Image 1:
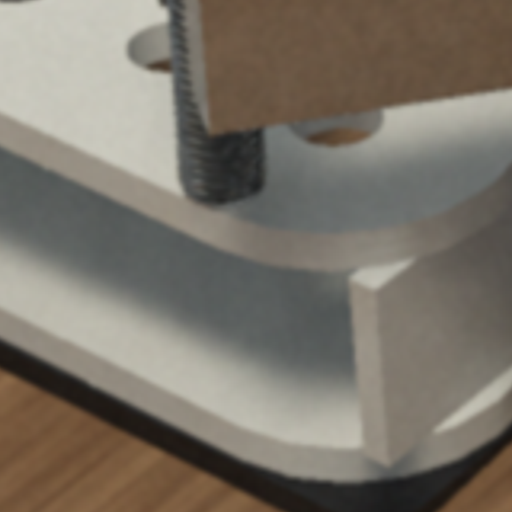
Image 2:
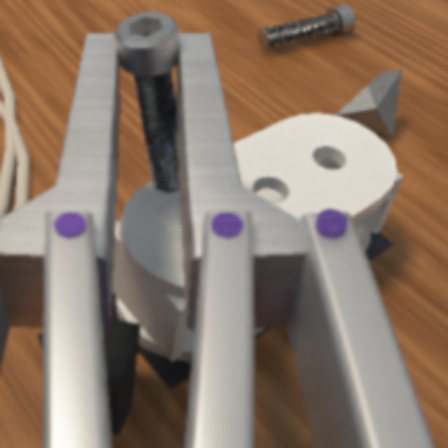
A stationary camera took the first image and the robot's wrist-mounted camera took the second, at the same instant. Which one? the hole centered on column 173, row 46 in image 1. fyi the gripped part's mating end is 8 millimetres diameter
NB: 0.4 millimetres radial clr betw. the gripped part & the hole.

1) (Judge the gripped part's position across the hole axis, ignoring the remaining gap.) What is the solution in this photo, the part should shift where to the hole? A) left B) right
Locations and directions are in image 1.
A
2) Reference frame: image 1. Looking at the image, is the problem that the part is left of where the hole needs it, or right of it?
It's right of it.
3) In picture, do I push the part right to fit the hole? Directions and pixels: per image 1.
No
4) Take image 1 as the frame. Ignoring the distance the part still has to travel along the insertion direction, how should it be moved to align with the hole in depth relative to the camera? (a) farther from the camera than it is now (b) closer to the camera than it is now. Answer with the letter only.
a
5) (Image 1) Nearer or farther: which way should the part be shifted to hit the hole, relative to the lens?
Farther
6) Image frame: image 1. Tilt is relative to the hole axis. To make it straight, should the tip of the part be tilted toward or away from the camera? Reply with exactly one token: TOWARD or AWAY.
TOWARD
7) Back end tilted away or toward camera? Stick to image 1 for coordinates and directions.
toward
